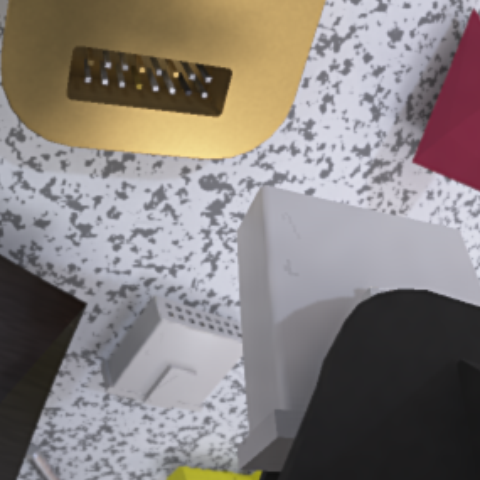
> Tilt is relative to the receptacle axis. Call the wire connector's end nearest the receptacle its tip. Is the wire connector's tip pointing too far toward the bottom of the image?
No
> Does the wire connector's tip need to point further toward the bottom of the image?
Yes
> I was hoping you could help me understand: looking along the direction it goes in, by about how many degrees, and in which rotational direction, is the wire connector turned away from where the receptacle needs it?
4° clockwise
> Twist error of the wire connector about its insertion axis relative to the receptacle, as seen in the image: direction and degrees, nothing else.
clockwise 4°
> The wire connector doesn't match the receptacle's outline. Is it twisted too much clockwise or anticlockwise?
clockwise
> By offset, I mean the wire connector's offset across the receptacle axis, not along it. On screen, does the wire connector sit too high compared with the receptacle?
No
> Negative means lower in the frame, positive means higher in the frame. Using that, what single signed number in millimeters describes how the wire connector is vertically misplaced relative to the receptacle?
-6.3 mm
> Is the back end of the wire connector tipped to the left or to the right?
left
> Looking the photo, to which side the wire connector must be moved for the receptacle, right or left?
Left
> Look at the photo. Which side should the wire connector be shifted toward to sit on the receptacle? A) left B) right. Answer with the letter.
A
